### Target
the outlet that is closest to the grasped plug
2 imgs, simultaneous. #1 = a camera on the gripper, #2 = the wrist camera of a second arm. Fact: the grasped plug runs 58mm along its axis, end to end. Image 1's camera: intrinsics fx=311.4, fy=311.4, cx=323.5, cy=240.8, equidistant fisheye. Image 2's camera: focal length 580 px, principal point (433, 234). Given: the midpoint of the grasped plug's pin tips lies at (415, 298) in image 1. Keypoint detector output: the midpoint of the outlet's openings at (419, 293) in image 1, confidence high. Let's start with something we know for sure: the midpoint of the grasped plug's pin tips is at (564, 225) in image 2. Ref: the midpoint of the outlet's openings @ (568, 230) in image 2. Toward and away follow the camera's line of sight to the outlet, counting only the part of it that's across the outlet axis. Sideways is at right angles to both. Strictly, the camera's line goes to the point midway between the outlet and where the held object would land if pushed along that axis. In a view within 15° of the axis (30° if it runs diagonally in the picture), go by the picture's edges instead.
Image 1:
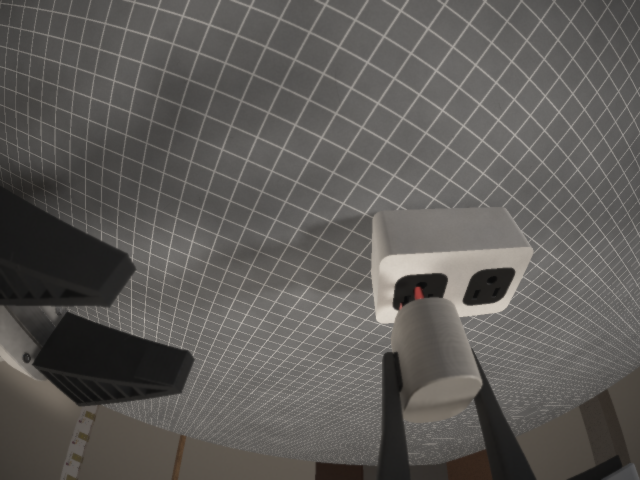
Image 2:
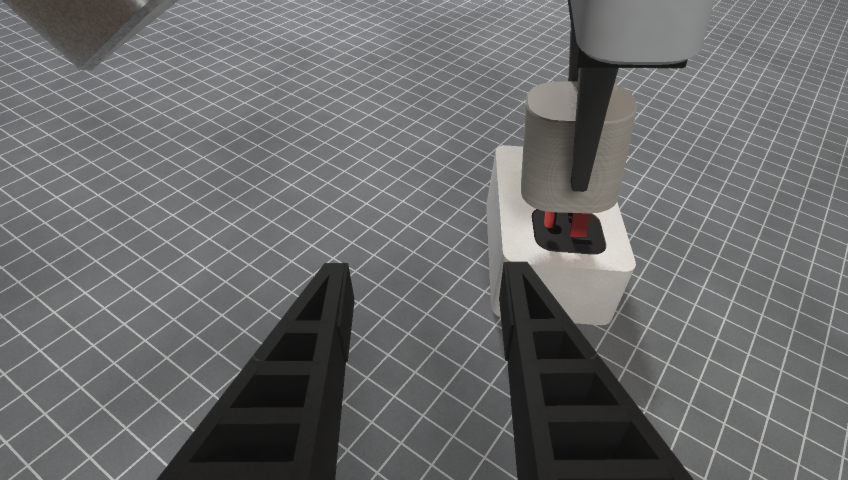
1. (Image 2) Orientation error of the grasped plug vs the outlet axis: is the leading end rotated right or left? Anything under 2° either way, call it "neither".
Right

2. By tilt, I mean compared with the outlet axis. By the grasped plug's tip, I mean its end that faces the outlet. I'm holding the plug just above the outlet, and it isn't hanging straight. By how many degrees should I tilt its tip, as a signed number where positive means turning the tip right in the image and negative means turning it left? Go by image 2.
-7°

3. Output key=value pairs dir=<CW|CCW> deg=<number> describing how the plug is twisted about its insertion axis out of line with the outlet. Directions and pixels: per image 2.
dir=CW deg=4

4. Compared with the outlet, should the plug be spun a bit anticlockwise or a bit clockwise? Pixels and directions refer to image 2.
anticlockwise

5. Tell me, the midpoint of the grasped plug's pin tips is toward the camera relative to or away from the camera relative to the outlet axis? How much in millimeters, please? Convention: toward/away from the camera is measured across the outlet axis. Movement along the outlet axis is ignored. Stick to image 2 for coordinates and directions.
Toward, 5 mm

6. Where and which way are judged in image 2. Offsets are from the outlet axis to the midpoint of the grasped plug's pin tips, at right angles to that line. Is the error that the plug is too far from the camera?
No

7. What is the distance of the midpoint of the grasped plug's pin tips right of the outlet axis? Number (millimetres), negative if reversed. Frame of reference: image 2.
-2

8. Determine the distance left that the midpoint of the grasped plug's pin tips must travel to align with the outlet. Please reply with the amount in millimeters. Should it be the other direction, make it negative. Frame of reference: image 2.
-2

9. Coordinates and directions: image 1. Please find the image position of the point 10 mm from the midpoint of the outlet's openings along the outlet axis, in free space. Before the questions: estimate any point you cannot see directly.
(423, 308)

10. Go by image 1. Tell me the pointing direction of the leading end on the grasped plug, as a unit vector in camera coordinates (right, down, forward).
[0.03, -0.55, 0.83]

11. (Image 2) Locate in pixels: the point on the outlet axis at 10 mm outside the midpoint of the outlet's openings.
(573, 212)

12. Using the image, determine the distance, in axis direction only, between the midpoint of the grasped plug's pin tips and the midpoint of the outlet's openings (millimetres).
6 mm

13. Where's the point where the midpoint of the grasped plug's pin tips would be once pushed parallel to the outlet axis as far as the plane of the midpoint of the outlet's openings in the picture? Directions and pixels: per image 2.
(560, 235)

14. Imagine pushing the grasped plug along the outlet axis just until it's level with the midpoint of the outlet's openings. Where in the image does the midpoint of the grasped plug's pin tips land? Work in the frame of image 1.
(413, 289)
